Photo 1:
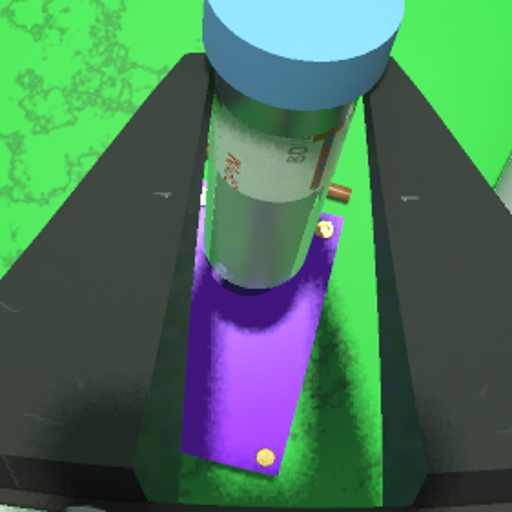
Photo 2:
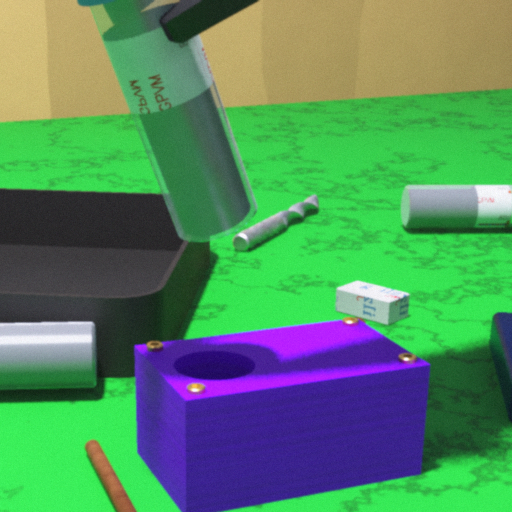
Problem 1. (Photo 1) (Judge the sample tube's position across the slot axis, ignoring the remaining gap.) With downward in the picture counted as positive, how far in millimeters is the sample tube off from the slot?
+1 mm
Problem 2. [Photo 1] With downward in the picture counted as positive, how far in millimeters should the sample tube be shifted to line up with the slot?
-1 mm
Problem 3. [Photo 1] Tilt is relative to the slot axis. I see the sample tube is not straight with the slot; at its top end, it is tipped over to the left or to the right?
It is tipped to the right.
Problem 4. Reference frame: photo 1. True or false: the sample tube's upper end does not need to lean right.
true
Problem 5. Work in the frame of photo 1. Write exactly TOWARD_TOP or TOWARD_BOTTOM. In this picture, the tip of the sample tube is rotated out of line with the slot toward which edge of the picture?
TOWARD_BOTTOM
